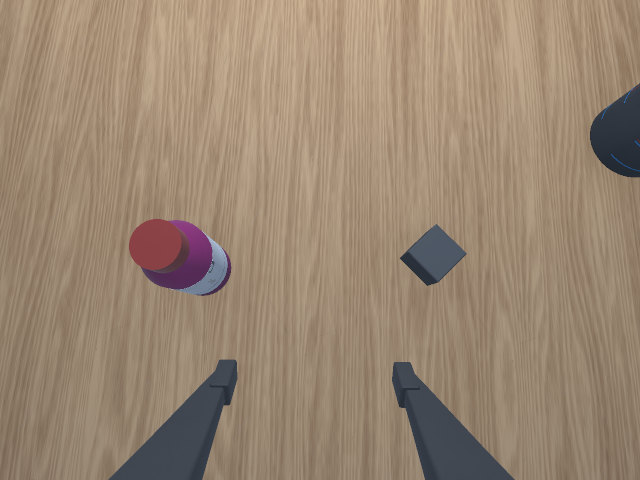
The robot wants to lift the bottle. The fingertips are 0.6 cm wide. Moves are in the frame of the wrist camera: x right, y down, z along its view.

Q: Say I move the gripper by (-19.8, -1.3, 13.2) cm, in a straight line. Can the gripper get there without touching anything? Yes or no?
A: Yes

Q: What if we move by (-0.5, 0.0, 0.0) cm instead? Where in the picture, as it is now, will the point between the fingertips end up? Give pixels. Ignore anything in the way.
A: (300, 370)

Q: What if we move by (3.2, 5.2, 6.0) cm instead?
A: (378, 433)
